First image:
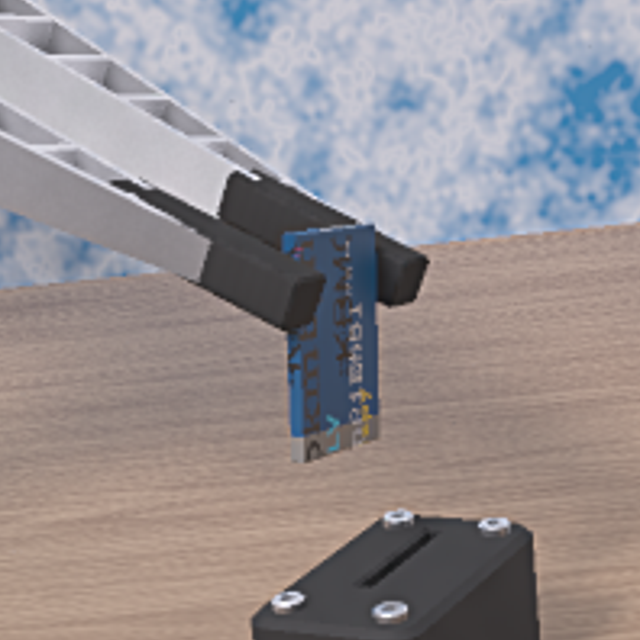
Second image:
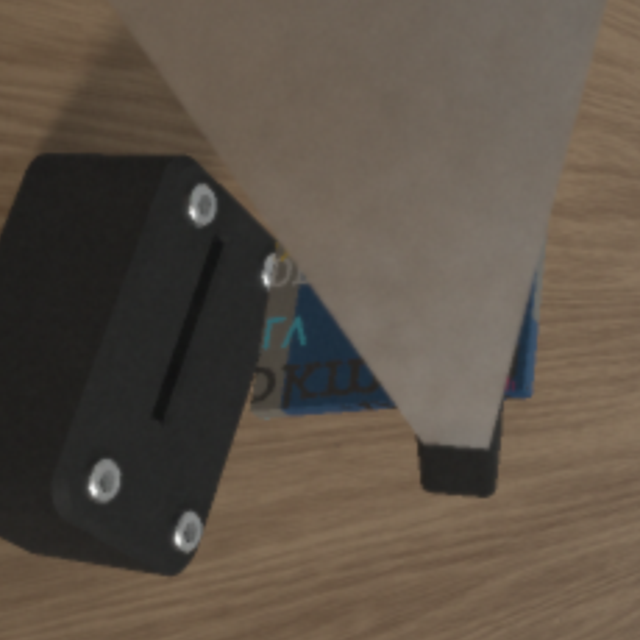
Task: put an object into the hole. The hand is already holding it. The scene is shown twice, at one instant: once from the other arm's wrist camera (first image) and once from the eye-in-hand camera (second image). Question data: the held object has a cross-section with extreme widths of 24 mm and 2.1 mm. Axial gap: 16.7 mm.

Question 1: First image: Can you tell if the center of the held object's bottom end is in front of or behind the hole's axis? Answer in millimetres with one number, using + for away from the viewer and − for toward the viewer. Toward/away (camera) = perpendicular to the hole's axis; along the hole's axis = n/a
+2.9
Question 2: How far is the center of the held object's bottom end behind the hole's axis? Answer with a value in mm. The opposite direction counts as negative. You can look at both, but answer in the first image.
+2.9
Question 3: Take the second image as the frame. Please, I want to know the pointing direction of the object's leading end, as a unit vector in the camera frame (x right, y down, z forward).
[-0.91, 0.07, 0.40]
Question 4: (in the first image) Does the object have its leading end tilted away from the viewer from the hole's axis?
No
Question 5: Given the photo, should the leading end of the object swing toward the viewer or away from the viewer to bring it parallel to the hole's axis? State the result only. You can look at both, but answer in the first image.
Away
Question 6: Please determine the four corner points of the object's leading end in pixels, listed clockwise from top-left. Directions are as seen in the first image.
[291, 463], [367, 438], [379, 439], [304, 464]
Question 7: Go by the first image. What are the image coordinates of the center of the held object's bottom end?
[337, 450]
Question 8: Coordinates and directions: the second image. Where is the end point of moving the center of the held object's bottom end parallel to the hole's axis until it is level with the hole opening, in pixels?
[150, 307]
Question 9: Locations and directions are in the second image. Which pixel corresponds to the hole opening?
[192, 327]
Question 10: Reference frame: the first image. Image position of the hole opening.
[400, 555]
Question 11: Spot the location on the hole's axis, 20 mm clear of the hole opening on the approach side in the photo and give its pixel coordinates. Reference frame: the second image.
[332, 337]
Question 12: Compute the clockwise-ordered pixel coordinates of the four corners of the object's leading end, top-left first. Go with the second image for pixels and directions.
[280, 215], [289, 224], [258, 418], [248, 411]
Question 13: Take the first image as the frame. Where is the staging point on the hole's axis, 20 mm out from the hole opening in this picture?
[386, 429]
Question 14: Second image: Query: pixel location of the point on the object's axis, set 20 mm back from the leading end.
[433, 297]
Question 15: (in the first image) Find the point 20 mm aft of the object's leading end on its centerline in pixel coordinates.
[333, 313]
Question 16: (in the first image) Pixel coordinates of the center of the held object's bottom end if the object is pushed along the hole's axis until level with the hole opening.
[349, 555]
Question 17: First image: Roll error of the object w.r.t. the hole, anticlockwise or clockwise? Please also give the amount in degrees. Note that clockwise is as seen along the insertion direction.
1.0° anticlockwise
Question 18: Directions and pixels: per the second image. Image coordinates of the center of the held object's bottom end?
[269, 315]
